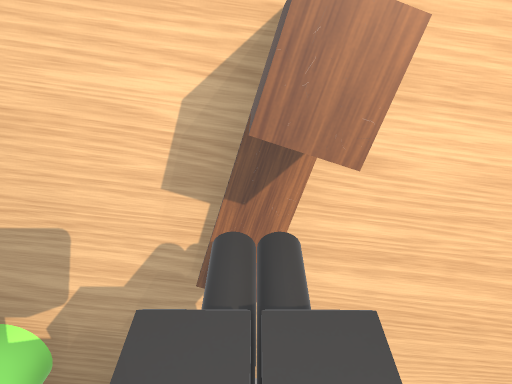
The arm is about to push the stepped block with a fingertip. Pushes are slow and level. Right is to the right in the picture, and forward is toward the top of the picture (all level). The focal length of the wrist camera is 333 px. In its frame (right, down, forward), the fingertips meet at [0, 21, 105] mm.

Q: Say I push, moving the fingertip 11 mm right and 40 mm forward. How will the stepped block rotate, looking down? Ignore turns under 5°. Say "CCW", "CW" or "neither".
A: neither

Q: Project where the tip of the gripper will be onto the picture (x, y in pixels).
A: [295, 129]
